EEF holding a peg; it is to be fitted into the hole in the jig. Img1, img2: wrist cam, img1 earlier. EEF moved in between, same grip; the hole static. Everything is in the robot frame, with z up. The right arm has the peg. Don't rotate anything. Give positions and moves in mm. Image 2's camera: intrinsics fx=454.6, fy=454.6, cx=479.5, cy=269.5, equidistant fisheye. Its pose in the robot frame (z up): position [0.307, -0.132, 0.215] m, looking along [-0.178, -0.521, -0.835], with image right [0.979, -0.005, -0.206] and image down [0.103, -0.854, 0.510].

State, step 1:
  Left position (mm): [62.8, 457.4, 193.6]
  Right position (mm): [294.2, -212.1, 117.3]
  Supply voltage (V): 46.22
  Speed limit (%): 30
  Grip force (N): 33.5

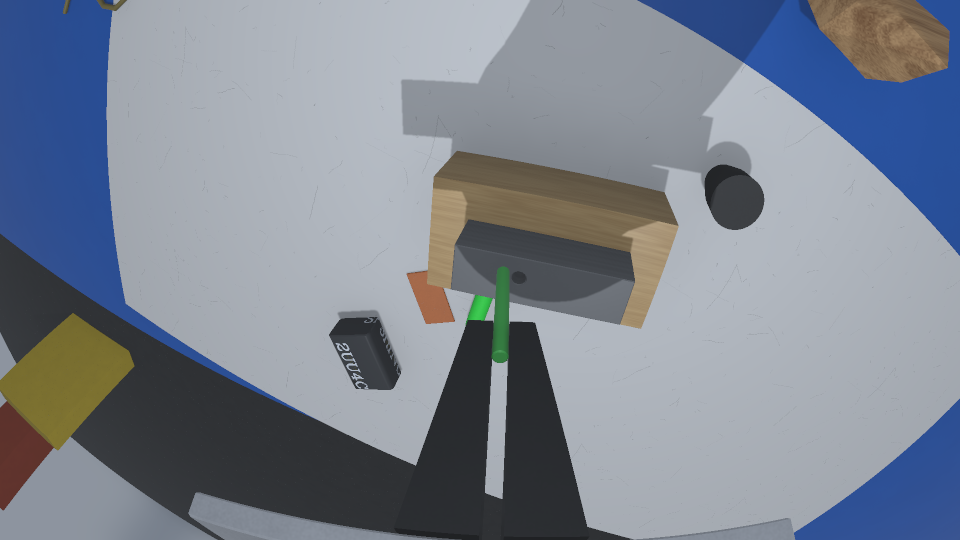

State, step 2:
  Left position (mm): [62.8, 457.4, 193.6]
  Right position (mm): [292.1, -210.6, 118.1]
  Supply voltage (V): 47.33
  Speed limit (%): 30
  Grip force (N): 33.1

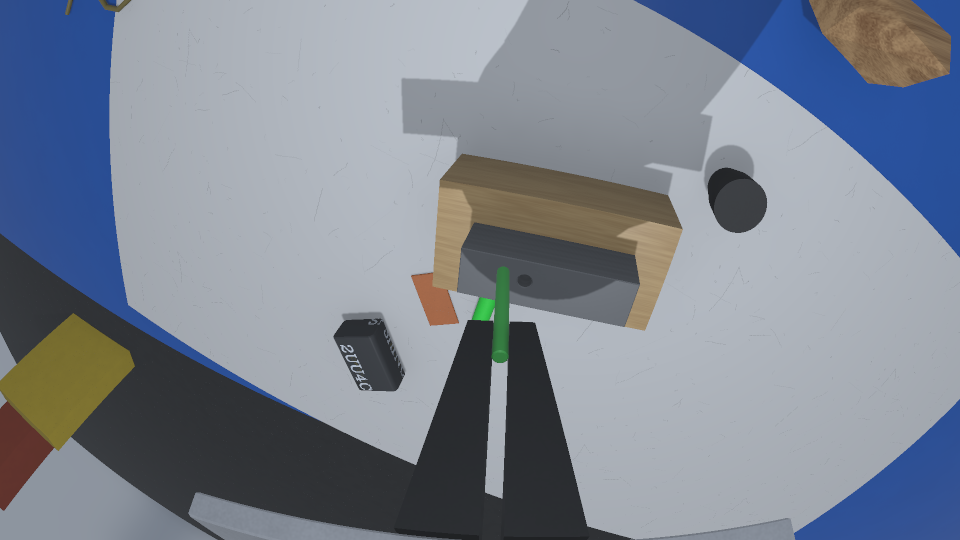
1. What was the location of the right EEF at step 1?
[294.2, -212.1, 117.3]
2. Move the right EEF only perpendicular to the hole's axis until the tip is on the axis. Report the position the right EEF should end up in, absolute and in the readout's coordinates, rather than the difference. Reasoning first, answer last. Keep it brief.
Now at [292.1, -210.6, 118.1]
Move by [7.0, -6.3, 0.0]
x: 292.1 + 7.0 = 299.1
y: -210.6 - 6.3 = -216.9
z: 118.1 + 0.0 = 118.1
Answer: [299.1, -216.9, 118.1]
